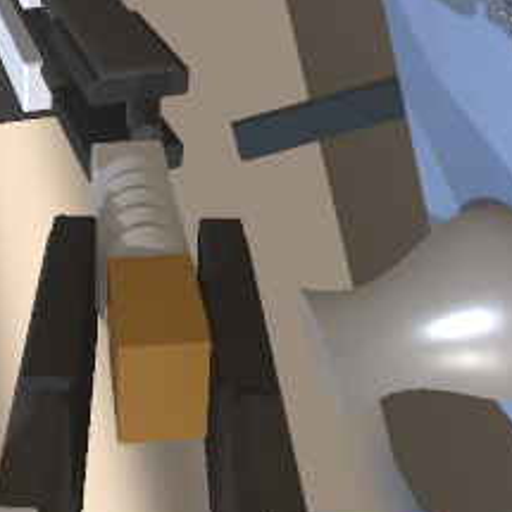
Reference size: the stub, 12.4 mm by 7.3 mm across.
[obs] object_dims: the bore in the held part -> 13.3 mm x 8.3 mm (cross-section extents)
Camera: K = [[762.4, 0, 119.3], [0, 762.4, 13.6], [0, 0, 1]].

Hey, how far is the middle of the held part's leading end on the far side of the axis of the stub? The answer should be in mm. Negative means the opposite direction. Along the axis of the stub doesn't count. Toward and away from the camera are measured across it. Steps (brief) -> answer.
Leading end at (126, 182), stub at (147, 148)
Gap along the axis ≈ 14.6 mm
Pushed straight on, it lands at (125, 147)
Its miss has a component of 2.1 px nearer to the camera
Scale that way ≈ 3.75 px/mm
Offset = 2.1 / 3.75 = 0.6 mm
So: -0.6

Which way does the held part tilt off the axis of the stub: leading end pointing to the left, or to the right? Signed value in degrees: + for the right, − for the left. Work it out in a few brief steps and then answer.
Leading end at (126, 182)
50 mm back along its center line: (157, 356)
If it were straight, that would be at (133, 363)
The difference has a component of 24.3 px to the right
At about 6.51 px/mm, that's 24.3 / 6.51 = 3.7 mm
Its back end leans asin(3.7 / 50) = 4° that way, so its leading end points to the left
So: -4

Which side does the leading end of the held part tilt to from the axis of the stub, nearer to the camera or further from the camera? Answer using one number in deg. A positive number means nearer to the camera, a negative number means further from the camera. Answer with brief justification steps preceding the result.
Leading end at (126, 182)
50 mm back along its center line: (157, 356)
If it were straight, that would be at (133, 363)
The difference has a component of 4.7 px nearer to the camera
At about 5.06 px/mm, that's 4.7 / 5.06 = 0.9 mm
Its back end leans asin(0.9 / 50) = 1° that way, so its leading end points further from the camera
So: -1

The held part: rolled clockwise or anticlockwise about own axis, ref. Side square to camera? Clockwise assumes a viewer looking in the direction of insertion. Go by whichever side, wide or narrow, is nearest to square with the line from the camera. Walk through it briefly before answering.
Across its leading end, its midline runs from (91, 184) to (161, 180)
Square to the camera, that would run from (92, 189) to (160, 176)
So it's rolled about 9° clockwise
So: clockwise

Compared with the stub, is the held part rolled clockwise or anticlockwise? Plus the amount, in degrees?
anticlockwise, 2 deg

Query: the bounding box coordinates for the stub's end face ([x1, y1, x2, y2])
[131, 125, 163, 171]

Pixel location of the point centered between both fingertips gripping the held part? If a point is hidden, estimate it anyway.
(146, 277)

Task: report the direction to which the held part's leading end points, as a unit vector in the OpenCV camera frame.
[-0.09, -0.33, 0.94]

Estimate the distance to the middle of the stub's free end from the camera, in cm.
18.1 cm
